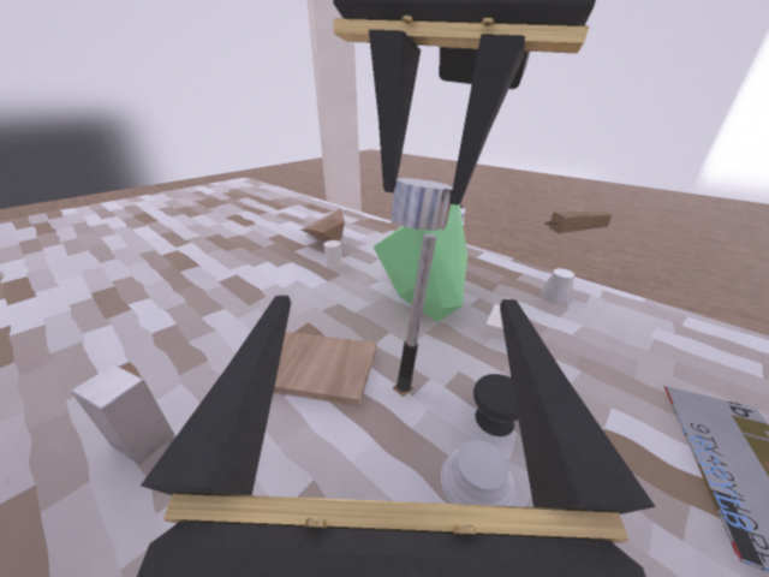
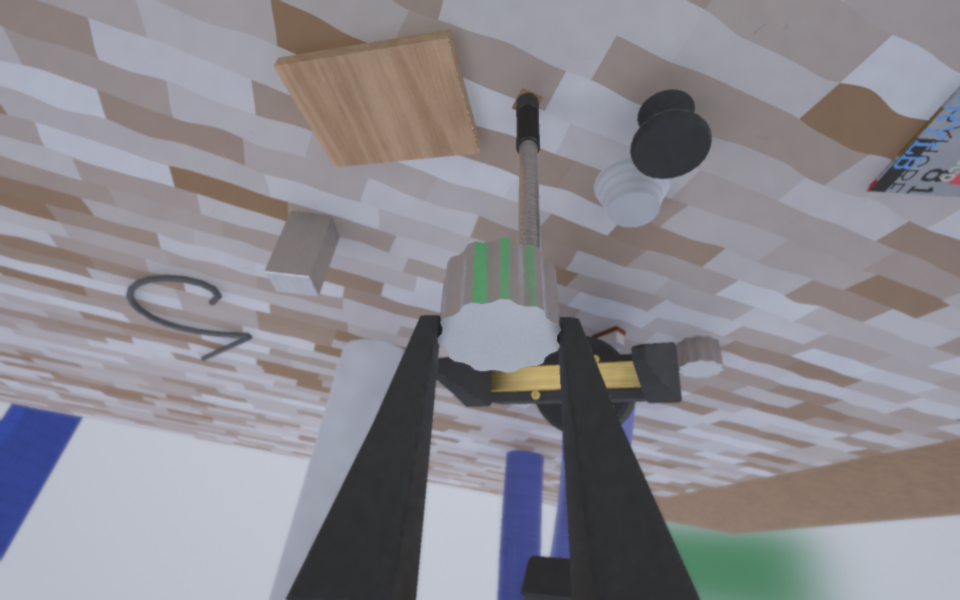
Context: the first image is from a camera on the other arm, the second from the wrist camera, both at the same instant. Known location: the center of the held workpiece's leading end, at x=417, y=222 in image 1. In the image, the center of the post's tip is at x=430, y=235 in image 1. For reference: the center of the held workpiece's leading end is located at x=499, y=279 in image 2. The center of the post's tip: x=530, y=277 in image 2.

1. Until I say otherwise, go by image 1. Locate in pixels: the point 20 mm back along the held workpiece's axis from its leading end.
x=424, y=185
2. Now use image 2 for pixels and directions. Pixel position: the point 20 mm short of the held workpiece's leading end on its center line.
x=499, y=336
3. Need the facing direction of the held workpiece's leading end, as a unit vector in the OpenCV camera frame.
[0.03, -0.77, 0.64]
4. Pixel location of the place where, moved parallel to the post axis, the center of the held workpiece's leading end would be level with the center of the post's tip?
x=500, y=267
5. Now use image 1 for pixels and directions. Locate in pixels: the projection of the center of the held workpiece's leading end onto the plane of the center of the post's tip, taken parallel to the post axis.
x=416, y=231
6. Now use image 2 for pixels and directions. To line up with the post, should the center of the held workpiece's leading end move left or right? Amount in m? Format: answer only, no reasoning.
Right, 0.009 m
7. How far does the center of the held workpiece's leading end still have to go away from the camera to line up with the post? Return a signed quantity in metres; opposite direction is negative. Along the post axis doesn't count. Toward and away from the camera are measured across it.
+0.004
